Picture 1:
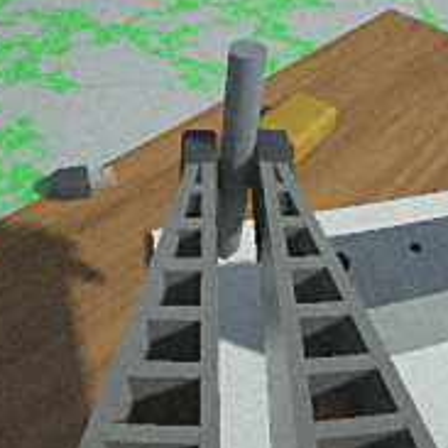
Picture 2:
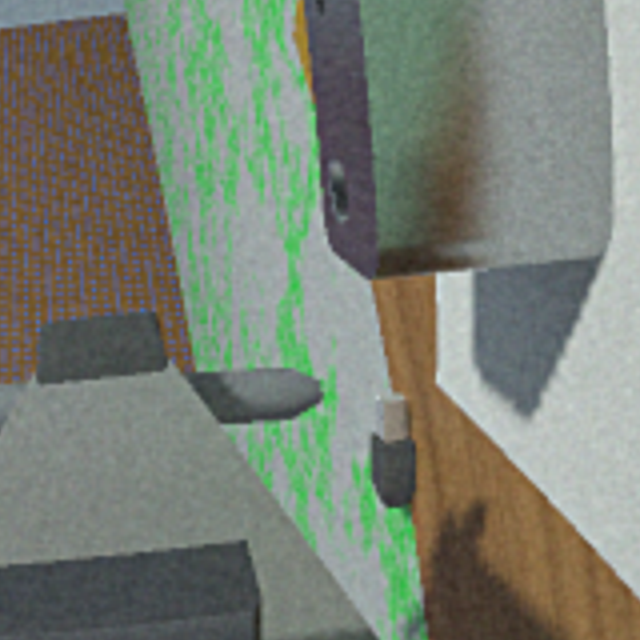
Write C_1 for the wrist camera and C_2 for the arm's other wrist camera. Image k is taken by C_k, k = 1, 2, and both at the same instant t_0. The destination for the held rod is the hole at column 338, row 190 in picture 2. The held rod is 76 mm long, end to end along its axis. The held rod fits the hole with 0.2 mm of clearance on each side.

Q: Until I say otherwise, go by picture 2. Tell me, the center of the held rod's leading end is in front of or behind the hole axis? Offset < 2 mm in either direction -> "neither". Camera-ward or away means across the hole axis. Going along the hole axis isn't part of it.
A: behind

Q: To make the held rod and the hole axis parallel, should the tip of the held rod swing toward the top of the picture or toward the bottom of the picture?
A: up
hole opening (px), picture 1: (335, 262)
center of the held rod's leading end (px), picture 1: (223, 255)
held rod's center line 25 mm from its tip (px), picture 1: (230, 201)
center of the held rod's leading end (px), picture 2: (320, 391)
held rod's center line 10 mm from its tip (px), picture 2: (265, 395)
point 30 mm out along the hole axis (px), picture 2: (151, 209)
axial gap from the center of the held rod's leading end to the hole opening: 3.1 mm
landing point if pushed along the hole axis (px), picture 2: (337, 389)
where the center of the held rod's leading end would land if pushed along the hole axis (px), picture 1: (223, 261)
